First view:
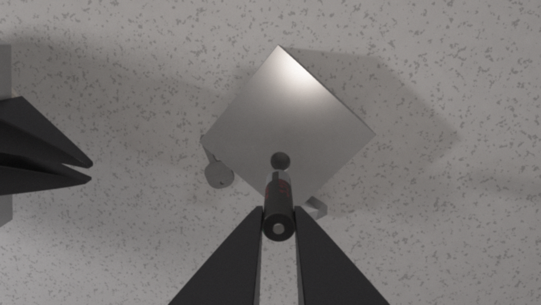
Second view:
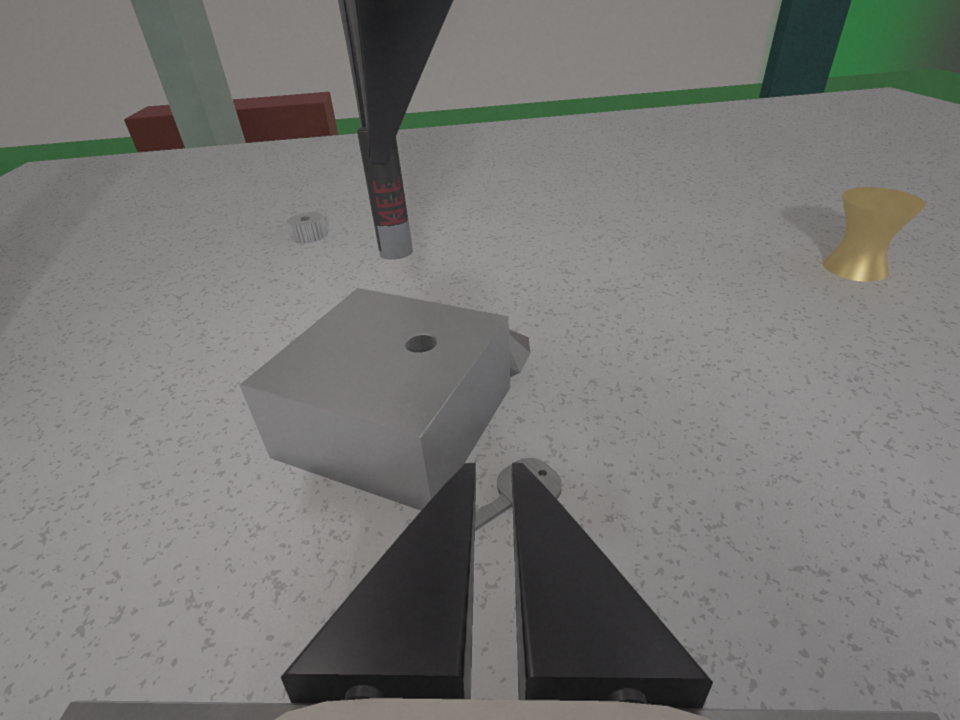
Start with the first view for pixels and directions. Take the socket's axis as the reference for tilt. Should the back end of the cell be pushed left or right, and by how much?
Left, 5°

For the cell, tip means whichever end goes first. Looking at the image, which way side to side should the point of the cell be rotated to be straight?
Right

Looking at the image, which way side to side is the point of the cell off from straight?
Left

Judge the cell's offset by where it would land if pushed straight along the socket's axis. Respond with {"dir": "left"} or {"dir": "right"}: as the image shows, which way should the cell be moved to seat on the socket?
{"dir": "left"}

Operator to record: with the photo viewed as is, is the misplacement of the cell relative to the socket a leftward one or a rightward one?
Rightward

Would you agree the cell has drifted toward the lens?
Yes

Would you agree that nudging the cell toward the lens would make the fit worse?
Yes

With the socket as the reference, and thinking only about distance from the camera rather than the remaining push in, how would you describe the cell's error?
Closer to the camera than the target
